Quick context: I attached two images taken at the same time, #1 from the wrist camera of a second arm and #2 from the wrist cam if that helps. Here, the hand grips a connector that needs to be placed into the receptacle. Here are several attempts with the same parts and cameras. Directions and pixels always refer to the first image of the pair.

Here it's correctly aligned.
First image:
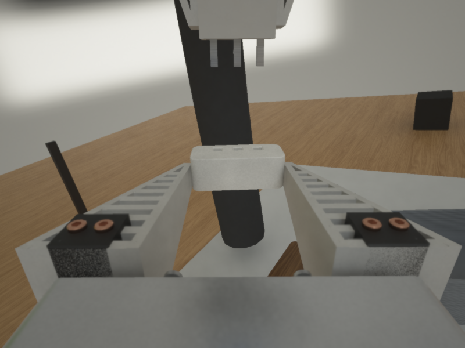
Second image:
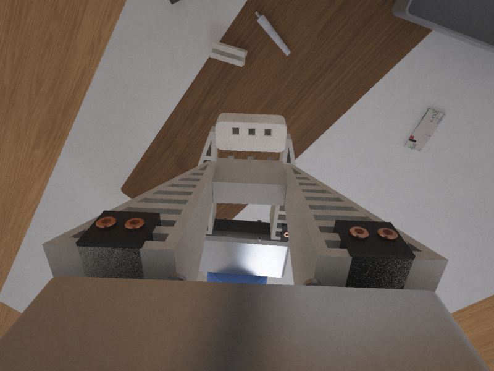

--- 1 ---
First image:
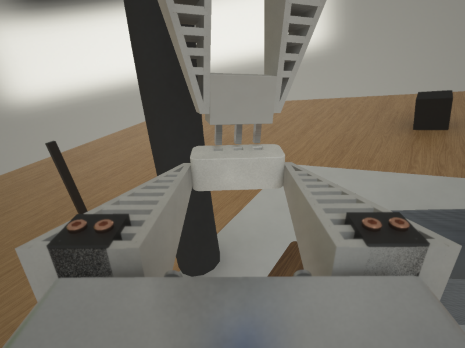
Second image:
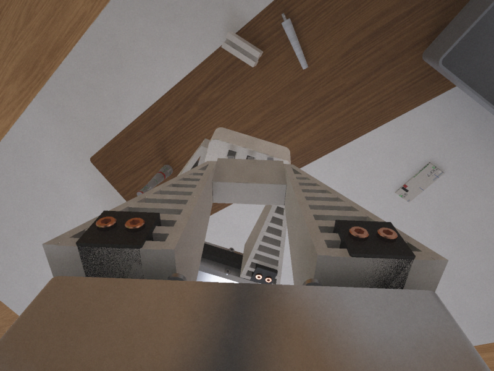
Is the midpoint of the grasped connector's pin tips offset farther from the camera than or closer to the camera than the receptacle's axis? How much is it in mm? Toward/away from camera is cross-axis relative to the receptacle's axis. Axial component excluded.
Farther, 2 mm
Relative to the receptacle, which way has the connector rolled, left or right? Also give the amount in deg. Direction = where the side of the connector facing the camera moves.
Right, 14.4°
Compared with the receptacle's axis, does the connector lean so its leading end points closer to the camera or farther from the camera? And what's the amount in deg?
Closer, 2.0°
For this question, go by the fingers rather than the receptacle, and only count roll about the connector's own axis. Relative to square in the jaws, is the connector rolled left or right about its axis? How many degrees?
0.0°
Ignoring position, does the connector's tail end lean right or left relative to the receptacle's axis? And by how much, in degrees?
Right, 3.2°
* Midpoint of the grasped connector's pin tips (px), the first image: (237, 143)

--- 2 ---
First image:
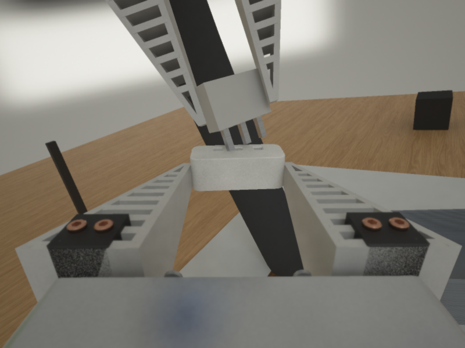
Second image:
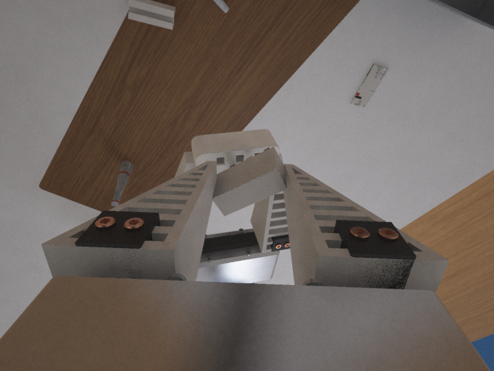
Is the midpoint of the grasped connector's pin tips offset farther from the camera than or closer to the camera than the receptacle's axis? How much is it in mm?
Farther, 1 mm
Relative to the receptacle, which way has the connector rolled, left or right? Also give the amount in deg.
Right, 30.7°
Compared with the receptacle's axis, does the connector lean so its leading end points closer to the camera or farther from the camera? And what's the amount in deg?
Closer, 10.5°
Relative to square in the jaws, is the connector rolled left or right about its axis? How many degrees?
Right, 30.7°
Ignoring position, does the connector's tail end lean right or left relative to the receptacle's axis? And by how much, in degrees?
Left, 17.7°
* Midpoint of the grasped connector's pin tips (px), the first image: (247, 143)

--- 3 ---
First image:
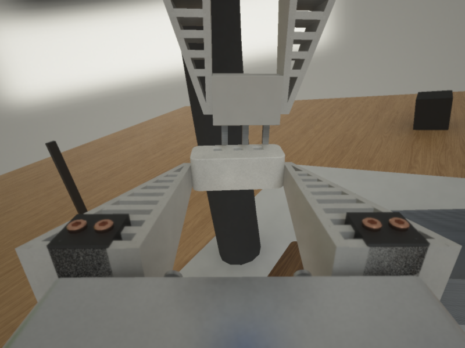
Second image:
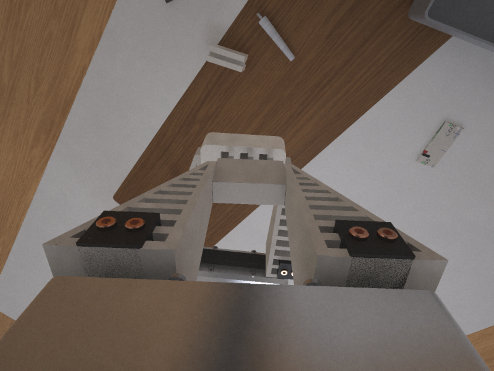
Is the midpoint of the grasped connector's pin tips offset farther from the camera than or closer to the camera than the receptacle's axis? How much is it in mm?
0 mm
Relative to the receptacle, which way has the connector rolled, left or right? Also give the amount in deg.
Right, 0.8°
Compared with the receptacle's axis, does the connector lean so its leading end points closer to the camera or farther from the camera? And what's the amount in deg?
Closer, 0.1°
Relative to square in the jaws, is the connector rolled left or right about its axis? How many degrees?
0.0°
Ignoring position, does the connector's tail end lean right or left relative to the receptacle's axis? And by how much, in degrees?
Right, 1.2°
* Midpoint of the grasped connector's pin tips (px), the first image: (244, 143)
